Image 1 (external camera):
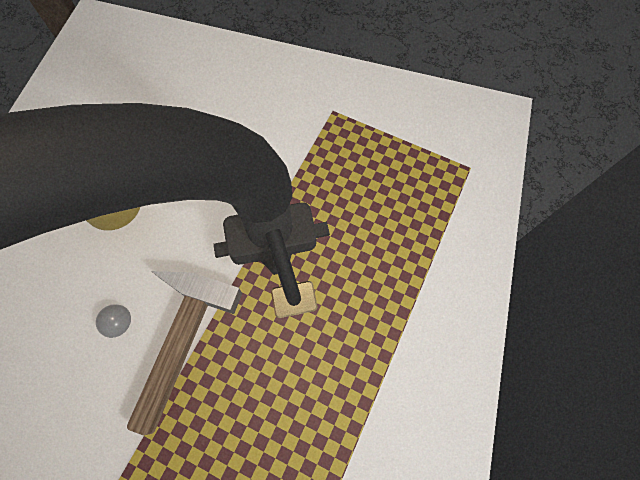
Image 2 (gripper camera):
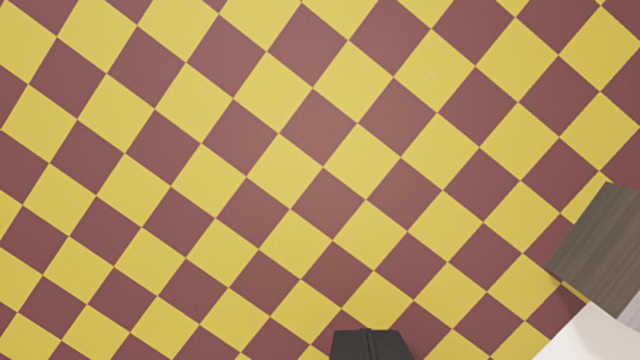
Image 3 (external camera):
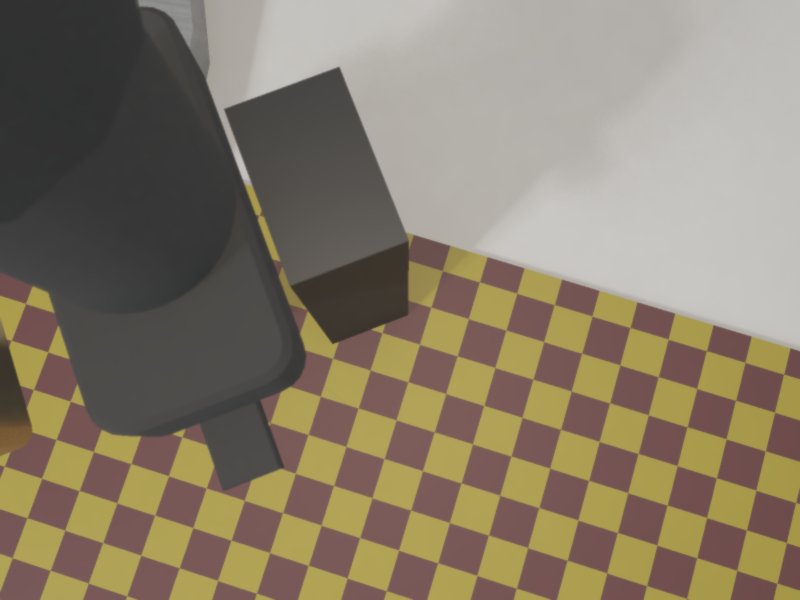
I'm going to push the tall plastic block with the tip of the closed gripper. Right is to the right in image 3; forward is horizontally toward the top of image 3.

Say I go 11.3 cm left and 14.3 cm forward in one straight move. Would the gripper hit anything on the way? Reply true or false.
true
